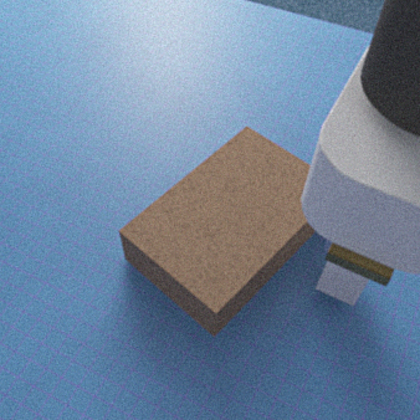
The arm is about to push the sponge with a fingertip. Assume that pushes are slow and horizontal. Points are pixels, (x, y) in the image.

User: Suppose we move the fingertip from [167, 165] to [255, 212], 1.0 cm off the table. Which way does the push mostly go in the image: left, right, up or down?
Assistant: right

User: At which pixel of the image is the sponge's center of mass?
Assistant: [231, 222]

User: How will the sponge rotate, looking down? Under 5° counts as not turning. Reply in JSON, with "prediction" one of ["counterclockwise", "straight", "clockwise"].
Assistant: {"prediction": "clockwise"}
